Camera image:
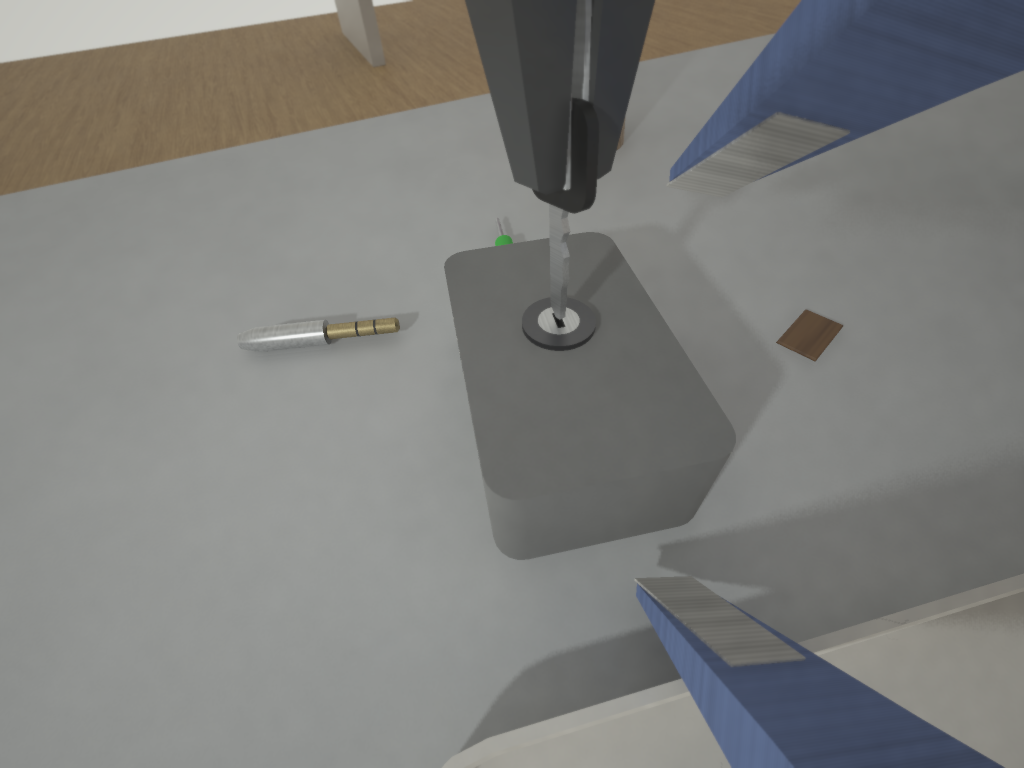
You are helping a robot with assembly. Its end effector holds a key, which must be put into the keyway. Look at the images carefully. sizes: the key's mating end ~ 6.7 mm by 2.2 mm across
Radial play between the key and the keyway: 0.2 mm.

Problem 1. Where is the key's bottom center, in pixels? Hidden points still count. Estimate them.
(560, 316)
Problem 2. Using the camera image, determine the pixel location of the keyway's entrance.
(558, 320)
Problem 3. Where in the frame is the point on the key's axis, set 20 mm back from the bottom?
(560, 254)
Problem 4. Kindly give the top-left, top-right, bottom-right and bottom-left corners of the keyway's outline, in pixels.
(551, 313), (559, 312), (565, 327), (557, 328)
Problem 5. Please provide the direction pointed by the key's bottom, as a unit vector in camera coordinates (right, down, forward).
[0.08, 0.77, 0.63]
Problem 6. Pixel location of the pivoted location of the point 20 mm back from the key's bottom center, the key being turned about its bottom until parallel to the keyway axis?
(563, 260)
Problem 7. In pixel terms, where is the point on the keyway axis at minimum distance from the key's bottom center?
(558, 314)
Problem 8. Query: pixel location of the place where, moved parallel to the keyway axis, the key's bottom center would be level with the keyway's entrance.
(560, 322)
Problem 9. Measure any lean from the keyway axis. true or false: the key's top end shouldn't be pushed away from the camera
true
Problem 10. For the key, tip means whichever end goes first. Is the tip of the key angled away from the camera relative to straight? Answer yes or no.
no
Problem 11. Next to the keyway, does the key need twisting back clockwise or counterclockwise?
clockwise
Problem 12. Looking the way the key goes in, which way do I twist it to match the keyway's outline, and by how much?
Clockwise, 21°
